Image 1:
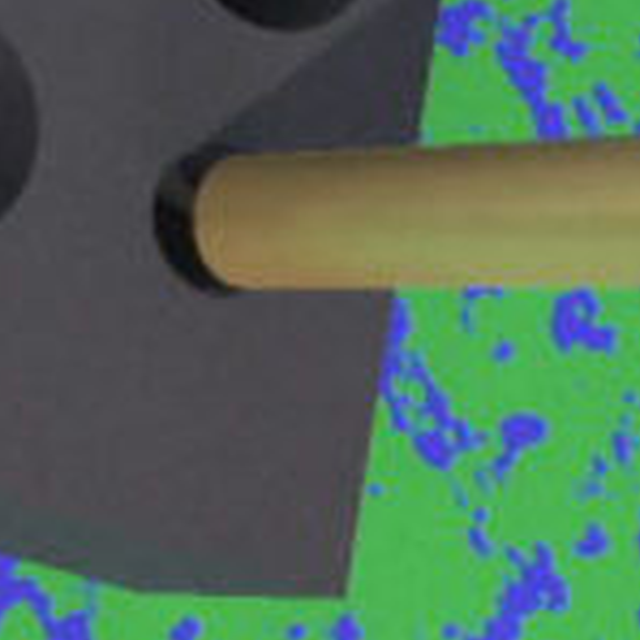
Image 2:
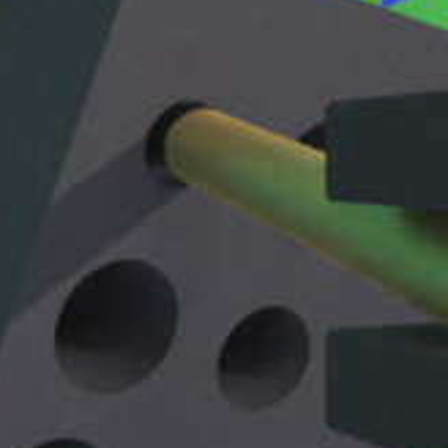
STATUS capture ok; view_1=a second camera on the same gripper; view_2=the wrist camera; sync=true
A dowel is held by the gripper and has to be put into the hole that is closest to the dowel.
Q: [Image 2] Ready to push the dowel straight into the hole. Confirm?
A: No. Swing the dowel's rear end 17.4° away from the camera, pivoting on its leading end. Move the dowel 0.7 mm down in the image. Then guide it straight in.
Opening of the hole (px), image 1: (218, 219)
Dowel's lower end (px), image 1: (239, 221)
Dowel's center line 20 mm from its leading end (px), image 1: (447, 215)
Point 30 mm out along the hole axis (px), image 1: (440, 161)
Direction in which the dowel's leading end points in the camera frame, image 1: [-0.62, 0.11, 0.78]
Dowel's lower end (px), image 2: (202, 147)
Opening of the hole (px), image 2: (183, 144)
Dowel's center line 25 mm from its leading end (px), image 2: (281, 184)
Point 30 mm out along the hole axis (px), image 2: (341, 212)
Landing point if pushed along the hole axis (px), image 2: (185, 140)
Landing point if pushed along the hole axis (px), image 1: (216, 227)
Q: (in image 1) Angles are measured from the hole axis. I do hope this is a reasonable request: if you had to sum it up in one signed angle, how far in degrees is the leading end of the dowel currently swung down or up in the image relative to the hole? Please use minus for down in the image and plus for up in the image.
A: +9.2°
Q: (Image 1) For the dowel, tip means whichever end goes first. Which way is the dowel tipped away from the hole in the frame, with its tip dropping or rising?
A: rising
